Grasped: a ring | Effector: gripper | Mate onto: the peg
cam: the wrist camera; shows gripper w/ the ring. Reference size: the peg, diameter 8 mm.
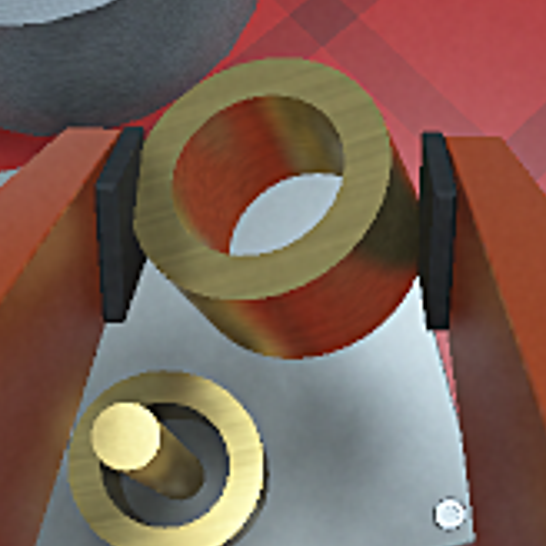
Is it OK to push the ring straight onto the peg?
No. Tilt the ring's tail end 16° right and 9° down in the image, pivoting on its leading end. Move the ring 20.8 mm left and 22.1 mm down in the image. Then slide it straight on.
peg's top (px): (125, 436)
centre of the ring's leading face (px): (305, 244)
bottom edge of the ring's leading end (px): (301, 359)
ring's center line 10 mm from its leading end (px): (279, 206)
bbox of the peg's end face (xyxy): [91, 402, 160, 470]
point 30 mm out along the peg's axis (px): (71, 395)
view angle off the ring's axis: 30°
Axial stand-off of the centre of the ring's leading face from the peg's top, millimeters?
Hard to tell from nearly end-on: about 1 to 16 mm. A side view would settle it.
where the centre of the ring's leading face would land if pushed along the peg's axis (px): (306, 255)
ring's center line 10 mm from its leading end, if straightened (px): (304, 218)
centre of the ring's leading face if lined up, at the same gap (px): (119, 431)
